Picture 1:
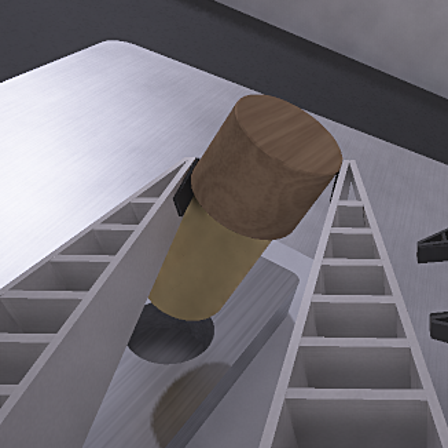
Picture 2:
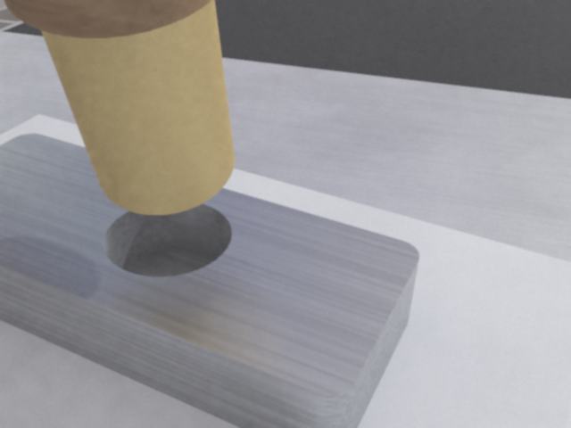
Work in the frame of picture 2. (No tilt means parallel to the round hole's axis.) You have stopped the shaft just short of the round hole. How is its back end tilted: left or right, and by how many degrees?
Left, 6°
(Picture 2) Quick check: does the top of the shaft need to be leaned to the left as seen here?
No.
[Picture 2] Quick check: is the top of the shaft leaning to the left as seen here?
Yes.
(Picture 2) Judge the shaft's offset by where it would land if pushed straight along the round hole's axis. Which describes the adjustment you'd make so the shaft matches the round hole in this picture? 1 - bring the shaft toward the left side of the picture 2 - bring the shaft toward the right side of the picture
1
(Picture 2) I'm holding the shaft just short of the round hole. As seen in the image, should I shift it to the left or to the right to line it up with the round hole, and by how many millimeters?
To the left, 1.5 mm
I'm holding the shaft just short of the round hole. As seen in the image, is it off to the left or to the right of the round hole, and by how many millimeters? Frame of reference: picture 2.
To the right, 1.5 mm
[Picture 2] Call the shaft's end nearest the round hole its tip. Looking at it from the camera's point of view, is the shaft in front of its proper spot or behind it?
front
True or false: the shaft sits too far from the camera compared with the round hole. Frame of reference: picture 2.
False
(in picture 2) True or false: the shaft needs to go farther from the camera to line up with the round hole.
True
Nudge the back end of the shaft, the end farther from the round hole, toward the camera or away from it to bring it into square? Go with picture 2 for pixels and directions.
Away from it
